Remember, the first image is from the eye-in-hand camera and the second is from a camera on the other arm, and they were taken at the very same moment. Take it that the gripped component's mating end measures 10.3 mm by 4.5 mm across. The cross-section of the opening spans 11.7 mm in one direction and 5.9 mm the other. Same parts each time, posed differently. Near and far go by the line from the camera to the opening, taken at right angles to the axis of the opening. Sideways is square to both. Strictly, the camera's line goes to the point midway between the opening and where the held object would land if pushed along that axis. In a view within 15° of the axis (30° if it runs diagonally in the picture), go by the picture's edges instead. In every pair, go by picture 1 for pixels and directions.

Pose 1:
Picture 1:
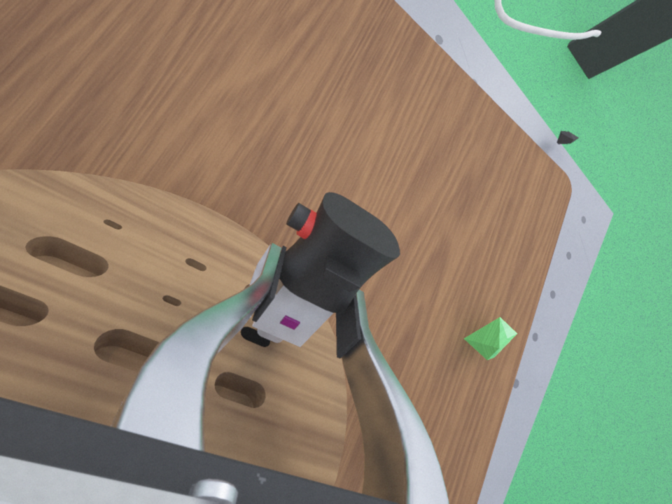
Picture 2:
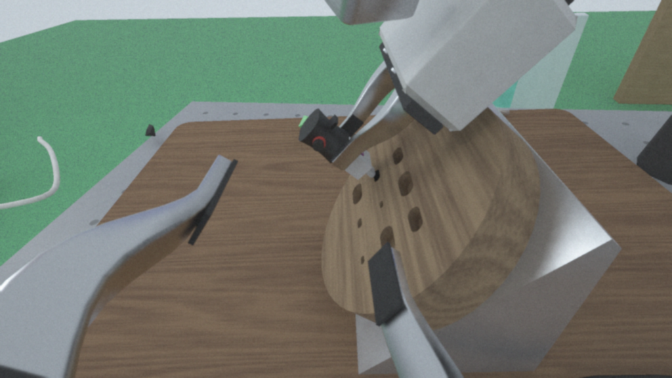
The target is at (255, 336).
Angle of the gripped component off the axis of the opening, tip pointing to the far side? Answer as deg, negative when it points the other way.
3

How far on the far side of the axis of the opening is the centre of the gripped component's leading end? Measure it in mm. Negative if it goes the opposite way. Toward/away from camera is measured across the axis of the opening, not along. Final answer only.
3

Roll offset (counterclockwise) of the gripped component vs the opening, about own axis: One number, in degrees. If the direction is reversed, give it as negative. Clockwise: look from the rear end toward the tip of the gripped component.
-1

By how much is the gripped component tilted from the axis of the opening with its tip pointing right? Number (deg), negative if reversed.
0

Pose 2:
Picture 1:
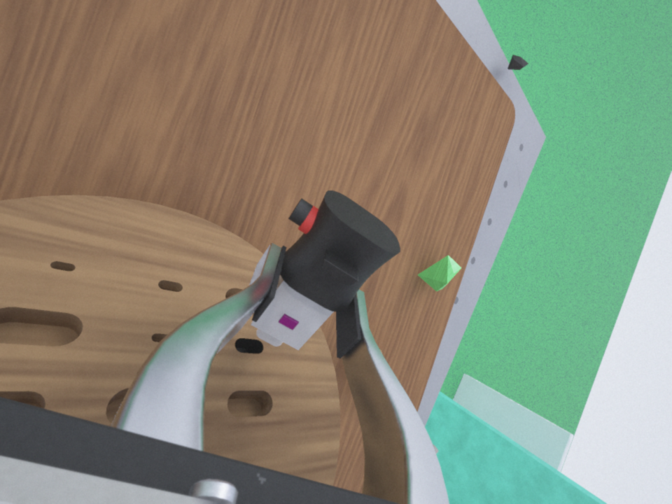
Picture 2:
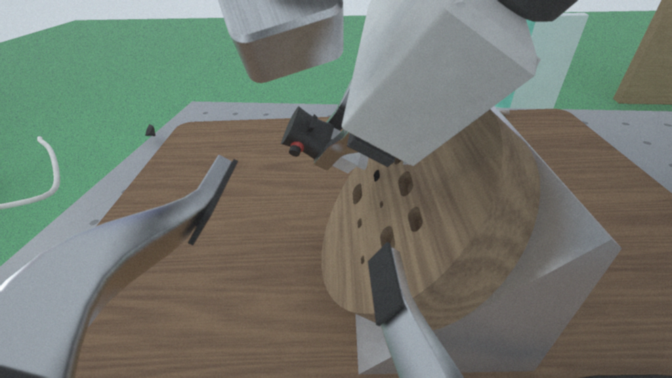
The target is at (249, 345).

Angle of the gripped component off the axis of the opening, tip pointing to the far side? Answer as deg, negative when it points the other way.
-5

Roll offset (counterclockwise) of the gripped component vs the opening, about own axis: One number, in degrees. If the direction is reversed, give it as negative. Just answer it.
-26

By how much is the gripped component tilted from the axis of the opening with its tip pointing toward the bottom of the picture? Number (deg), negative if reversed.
6

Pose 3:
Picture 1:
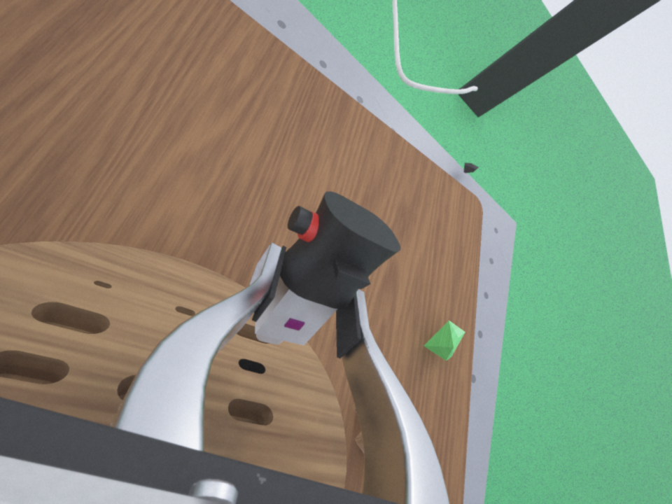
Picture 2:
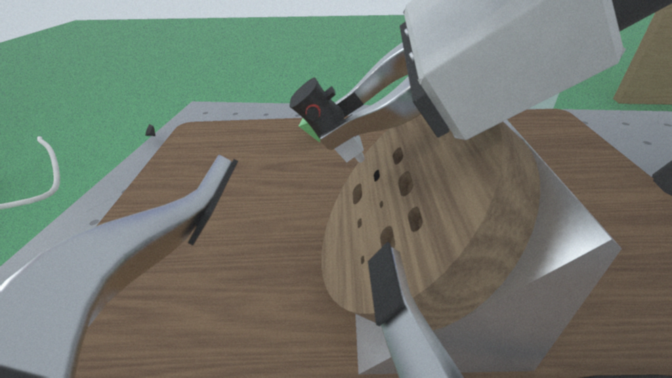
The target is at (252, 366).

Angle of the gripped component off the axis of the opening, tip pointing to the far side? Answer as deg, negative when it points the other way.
12

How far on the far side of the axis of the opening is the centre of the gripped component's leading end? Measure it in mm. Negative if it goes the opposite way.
-6

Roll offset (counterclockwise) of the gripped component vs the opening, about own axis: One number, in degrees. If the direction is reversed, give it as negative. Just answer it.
5

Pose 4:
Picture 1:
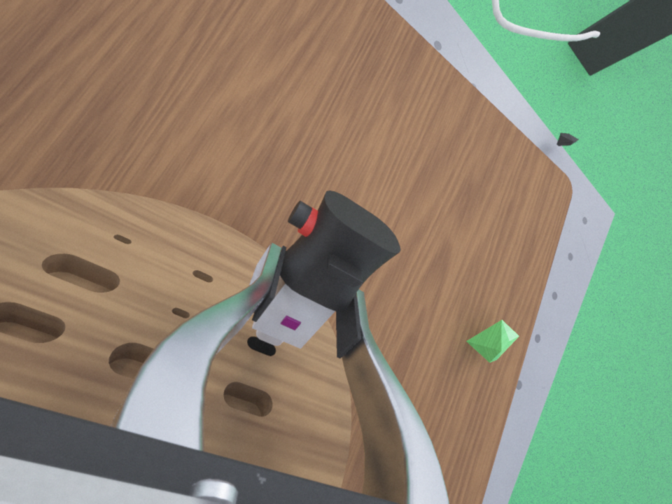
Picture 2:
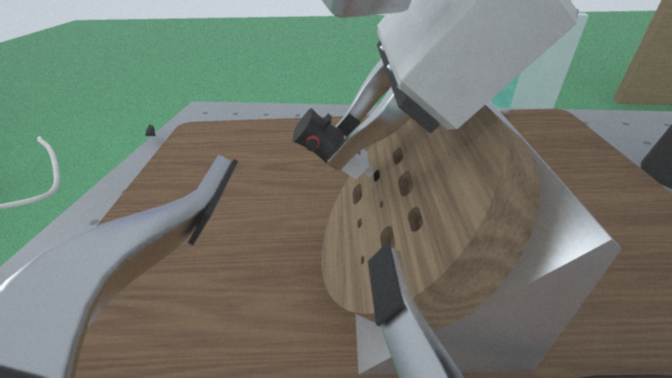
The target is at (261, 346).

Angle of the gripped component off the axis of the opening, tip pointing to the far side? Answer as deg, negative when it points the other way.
0

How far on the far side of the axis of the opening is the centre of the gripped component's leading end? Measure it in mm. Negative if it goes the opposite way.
0

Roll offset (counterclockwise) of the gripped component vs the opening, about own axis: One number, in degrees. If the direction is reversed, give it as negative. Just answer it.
0

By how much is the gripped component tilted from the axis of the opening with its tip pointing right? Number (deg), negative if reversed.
0

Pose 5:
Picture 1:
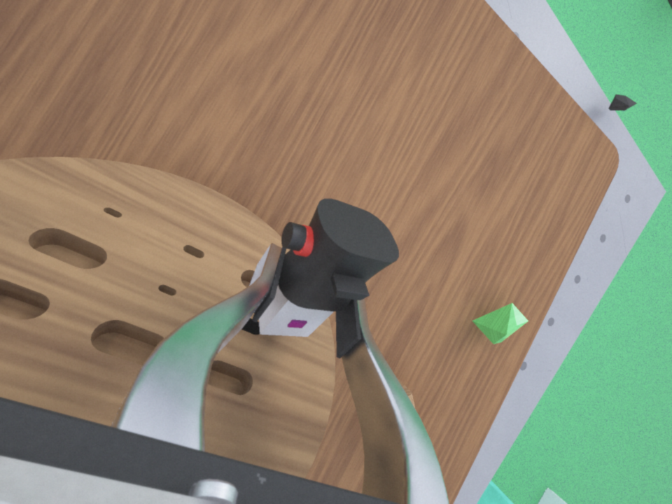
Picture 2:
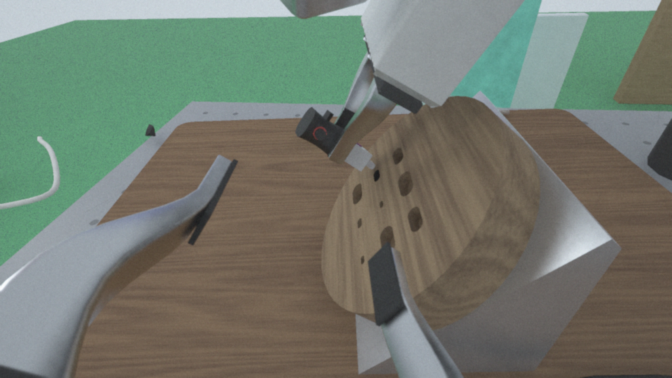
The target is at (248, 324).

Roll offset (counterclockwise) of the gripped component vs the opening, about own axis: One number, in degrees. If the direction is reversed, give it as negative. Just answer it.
20

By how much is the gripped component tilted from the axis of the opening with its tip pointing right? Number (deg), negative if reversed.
2

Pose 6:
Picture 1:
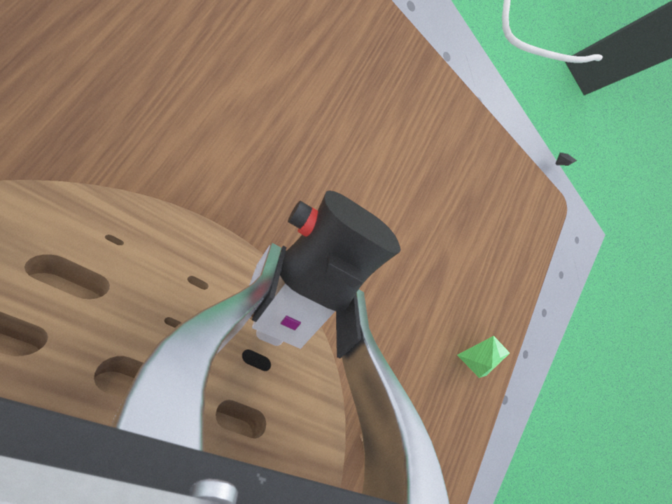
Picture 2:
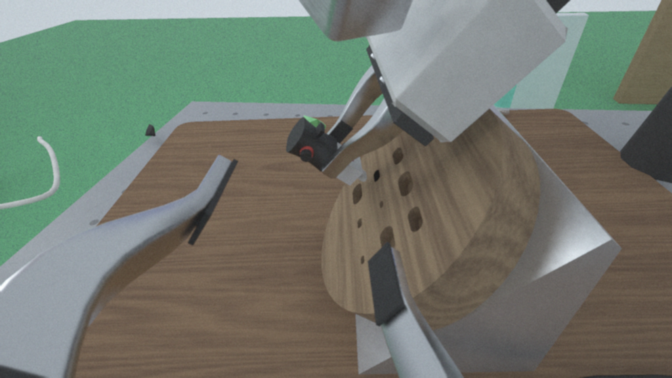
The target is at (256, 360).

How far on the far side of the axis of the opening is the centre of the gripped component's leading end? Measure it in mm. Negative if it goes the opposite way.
5

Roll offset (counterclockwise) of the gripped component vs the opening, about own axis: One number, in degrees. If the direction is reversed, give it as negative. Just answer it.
0

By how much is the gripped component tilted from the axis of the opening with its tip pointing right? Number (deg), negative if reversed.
4
